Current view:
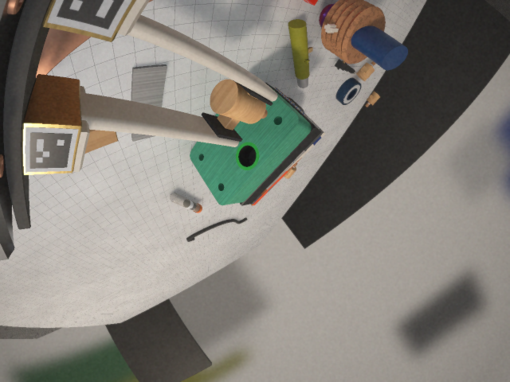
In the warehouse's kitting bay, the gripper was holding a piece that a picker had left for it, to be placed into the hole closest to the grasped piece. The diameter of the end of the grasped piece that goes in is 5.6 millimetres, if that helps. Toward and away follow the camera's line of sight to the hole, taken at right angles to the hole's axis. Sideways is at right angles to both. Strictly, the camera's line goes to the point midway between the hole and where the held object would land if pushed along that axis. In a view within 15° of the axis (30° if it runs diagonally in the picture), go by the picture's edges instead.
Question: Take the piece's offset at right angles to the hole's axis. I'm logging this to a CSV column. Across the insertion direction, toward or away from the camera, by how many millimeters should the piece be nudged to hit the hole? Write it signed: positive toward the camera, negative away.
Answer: -5.9
